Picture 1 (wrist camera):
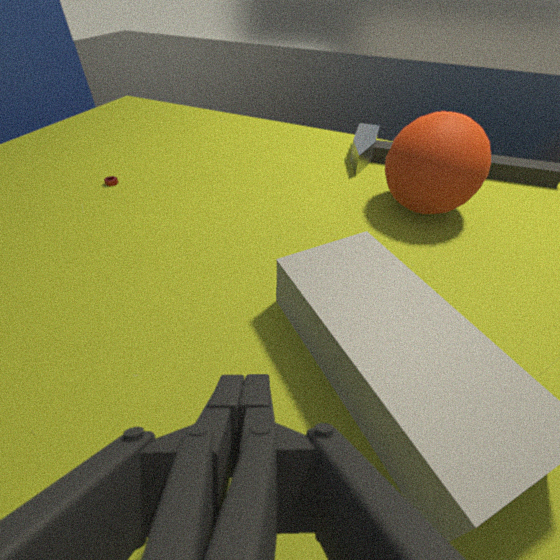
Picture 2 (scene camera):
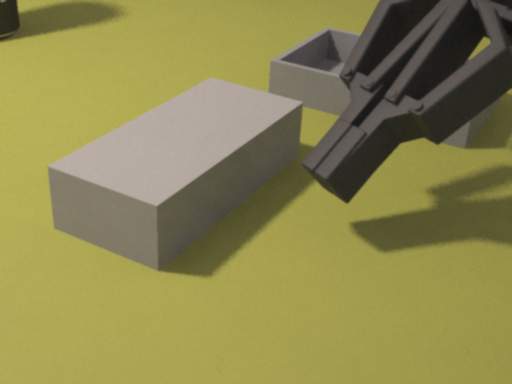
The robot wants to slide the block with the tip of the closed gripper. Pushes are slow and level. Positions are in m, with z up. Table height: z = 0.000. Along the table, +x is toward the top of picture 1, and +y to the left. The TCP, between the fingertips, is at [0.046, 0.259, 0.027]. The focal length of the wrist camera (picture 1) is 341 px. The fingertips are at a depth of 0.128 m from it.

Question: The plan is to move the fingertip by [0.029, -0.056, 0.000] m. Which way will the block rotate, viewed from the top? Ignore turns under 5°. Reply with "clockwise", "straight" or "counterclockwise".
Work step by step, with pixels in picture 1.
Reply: The push goes from [245, 404] to [378, 341].
In picture 1, it goes mostly right.
The center of mass is at [393, 349]. Projected to the push's height, it's at [399, 335].
The push's line passes through the center of mass.
Pushing right, through the center of mass, slides it with almost no turn.
Answer: straight

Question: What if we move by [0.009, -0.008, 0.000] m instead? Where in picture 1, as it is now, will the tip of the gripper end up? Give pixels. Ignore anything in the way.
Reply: [268, 382]
